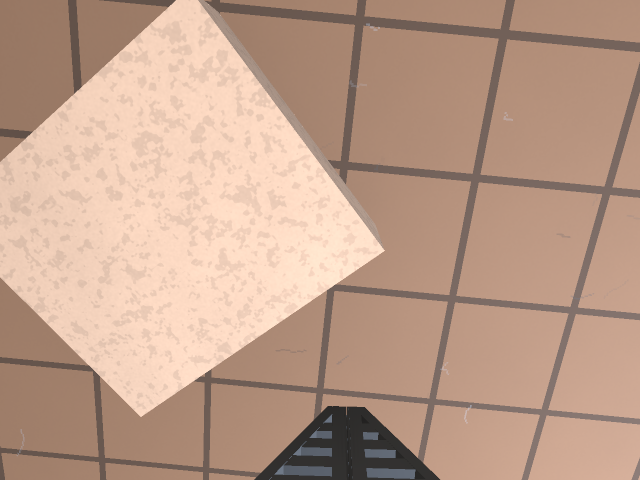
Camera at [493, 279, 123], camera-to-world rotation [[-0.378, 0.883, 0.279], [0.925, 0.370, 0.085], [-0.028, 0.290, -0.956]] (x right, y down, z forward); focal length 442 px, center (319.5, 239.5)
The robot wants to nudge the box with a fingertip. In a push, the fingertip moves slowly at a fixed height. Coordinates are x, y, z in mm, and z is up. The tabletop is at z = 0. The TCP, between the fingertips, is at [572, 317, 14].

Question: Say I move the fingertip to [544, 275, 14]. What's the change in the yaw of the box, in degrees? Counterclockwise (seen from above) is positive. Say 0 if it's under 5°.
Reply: 0

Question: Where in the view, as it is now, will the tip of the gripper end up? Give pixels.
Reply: [242, 284]
